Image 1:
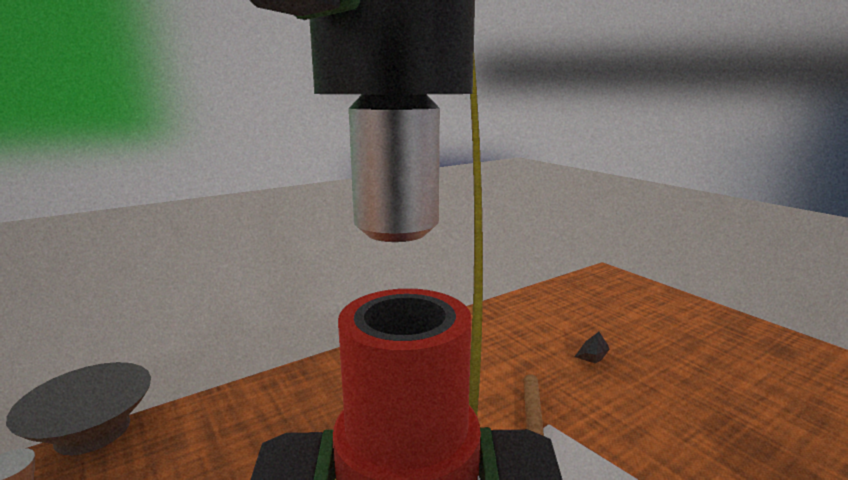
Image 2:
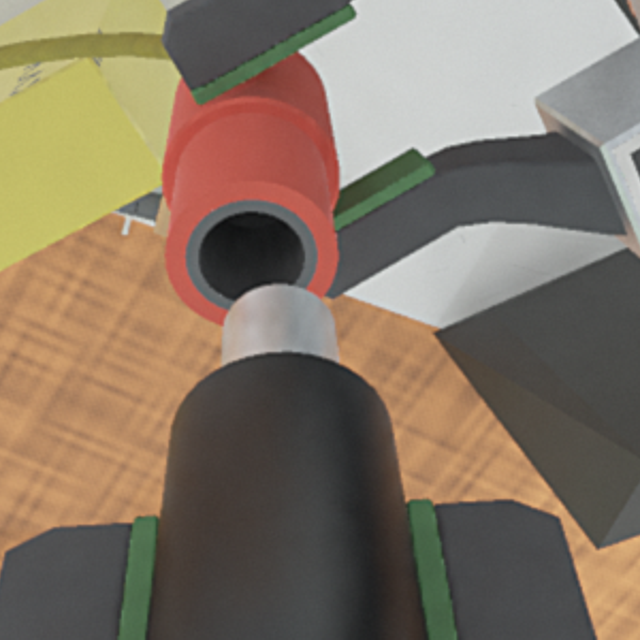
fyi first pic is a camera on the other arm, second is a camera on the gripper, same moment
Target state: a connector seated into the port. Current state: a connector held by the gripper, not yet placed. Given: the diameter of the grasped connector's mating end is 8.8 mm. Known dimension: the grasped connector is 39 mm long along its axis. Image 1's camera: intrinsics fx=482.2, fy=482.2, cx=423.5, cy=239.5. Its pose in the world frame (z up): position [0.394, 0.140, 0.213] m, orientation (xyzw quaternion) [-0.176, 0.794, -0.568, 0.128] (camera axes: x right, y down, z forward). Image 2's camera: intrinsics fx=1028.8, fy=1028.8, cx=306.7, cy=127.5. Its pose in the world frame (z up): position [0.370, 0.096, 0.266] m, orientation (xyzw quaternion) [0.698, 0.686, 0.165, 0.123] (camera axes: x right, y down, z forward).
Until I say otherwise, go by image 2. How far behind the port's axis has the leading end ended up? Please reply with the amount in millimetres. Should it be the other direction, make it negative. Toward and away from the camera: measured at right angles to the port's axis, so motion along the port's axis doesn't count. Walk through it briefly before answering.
Image 2: leading end at (279, 323), port at (251, 258)
Image 1: leading end at (396, 233), port at (404, 315)
Let g be the gap along the axis, d the offset away from image 2's camera, and s the offset to the right in image 2
s ≈ 2.2 mm
In image 2 it looks 5.1 mm out along the axis: 0.51 g + 0.86 d - 0.02 s = 5.1
In image 1 it looks 8.5 mm out along the axis: 0.89 g + 0.21 d - 0.4 s = 8.5
Solving: g = 10.6 mm, d = -0.3 mm
So: -0.3
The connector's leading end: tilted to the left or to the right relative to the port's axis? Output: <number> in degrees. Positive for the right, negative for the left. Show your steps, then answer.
Leading end at (279, 323)
20 mm back along its center line: (283, 511)
If it were straight, that would be at (287, 510)
The difference has a component of 3.8 px to the left
At about 16.28 px/mm, that's 3.8 / 16.28 = 0.2 mm
Its tail end leans asin(0.2 / 20) = 1° that way, so its leading end points to the right
So: 1
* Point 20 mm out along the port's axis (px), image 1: (401, 139)
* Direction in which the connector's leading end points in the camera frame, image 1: [0.00, 0.95, 0.30]
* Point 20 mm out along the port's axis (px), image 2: (252, 404)
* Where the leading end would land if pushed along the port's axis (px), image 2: (275, 254)
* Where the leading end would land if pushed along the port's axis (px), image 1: (398, 323)
